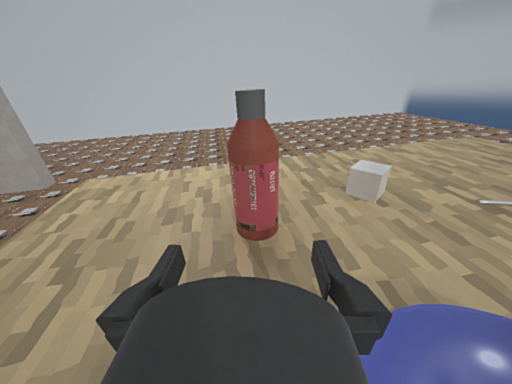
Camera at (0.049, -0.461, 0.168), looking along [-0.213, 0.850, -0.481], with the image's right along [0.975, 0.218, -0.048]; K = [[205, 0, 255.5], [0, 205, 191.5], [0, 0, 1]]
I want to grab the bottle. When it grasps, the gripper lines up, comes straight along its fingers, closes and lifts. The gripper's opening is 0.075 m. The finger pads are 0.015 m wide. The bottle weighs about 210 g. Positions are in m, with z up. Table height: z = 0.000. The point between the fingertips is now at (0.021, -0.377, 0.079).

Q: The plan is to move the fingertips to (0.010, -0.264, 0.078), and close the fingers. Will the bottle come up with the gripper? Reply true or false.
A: false

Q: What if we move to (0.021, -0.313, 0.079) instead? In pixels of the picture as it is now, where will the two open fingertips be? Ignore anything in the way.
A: (222, 198) and (310, 195)

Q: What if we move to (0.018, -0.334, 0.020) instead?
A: (220, 266) and (302, 264)
